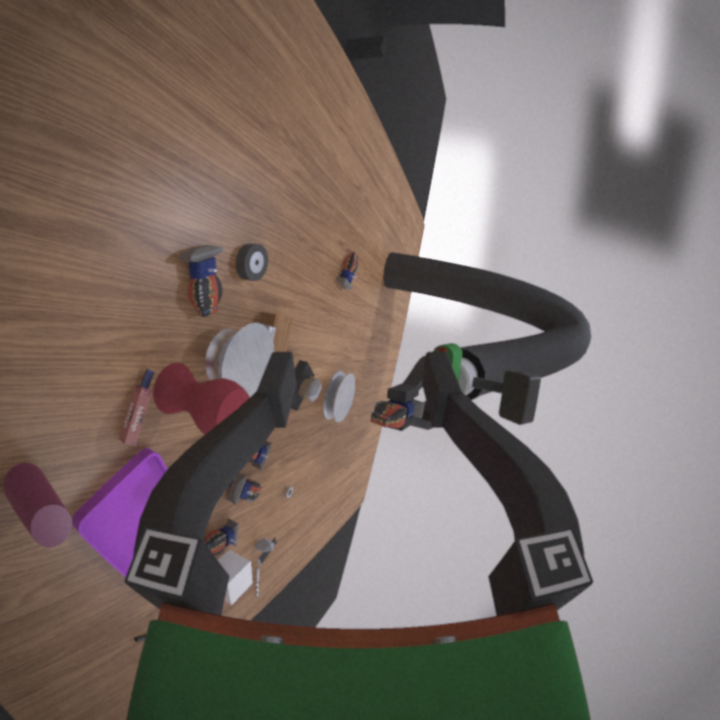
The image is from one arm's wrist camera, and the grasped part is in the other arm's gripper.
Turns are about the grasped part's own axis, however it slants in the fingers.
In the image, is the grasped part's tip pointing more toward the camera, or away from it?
Toward
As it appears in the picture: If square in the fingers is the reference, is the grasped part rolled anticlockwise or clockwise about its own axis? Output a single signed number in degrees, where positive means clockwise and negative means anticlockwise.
7
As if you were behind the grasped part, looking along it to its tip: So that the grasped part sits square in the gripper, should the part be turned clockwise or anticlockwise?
Clockwise
